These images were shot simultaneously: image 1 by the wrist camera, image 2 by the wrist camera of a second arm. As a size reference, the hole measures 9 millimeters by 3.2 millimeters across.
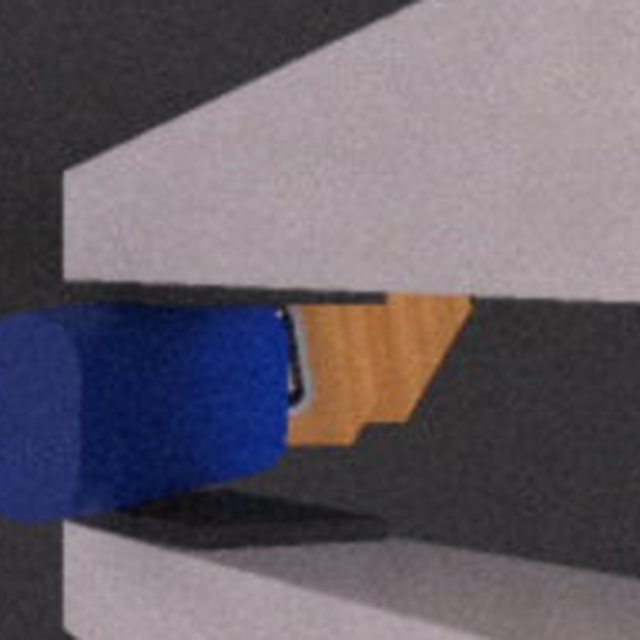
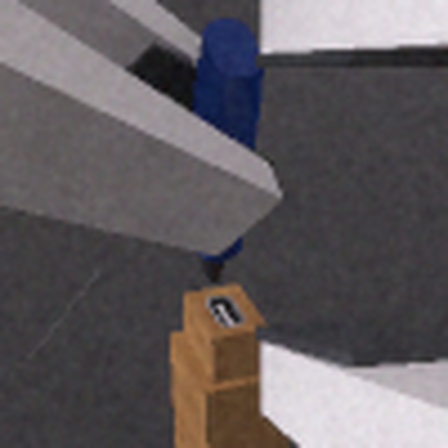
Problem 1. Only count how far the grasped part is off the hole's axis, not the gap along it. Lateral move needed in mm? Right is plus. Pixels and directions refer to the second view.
2 mm
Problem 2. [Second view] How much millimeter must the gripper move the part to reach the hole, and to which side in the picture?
2 mm to the right
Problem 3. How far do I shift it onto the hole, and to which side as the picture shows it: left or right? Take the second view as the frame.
2 mm to the right
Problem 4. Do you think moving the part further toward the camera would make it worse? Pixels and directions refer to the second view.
Yes
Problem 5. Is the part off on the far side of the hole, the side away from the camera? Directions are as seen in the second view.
No
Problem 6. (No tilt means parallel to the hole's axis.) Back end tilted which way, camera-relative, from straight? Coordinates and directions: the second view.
Toward the camera.
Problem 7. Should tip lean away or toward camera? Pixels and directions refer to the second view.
toward
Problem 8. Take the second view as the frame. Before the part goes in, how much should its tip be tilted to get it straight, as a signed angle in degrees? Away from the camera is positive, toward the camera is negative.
-21°
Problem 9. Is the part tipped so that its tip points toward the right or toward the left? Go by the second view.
Its tip points toward the left.
